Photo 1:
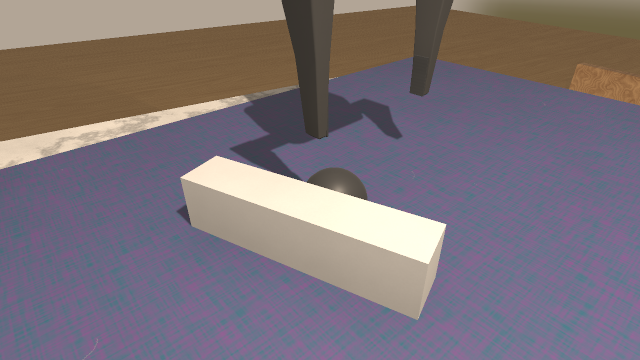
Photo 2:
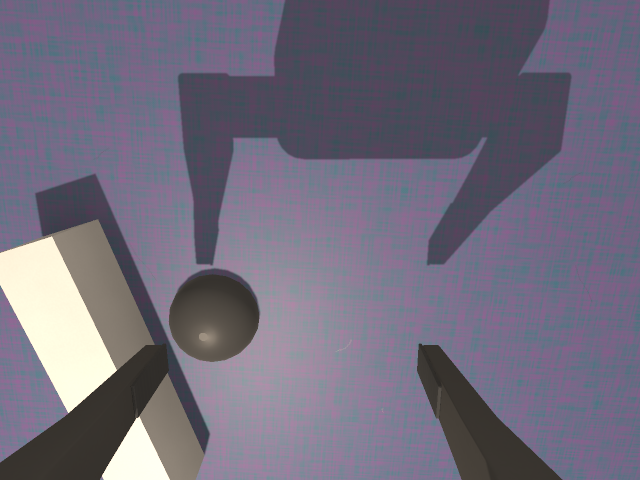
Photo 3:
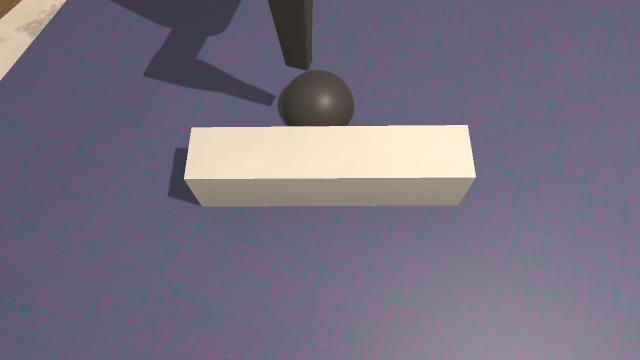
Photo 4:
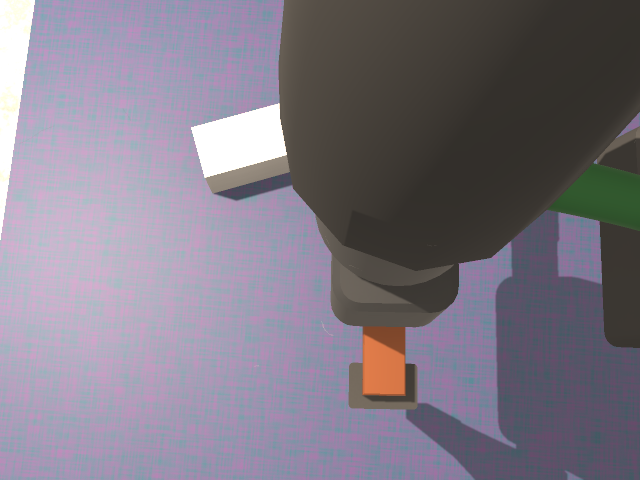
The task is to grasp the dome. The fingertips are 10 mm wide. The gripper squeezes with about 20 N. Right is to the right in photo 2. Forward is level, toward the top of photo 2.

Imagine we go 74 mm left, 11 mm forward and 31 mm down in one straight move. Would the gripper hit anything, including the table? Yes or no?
Yes
